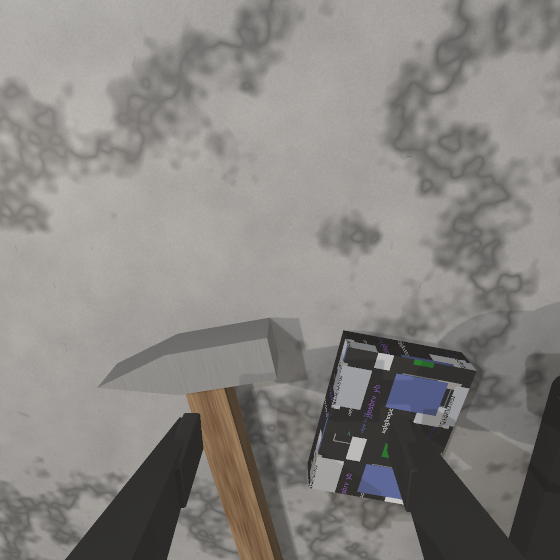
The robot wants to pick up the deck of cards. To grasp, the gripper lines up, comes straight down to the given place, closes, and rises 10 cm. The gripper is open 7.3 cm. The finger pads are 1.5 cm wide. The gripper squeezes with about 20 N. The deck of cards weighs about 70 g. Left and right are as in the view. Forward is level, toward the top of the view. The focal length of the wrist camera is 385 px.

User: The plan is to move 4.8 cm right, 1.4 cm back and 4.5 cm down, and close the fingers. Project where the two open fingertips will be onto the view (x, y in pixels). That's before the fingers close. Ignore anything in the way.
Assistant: [315, 395] and [459, 396]

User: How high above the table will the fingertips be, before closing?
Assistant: 0.5 cm

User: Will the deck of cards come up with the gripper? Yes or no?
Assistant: Yes
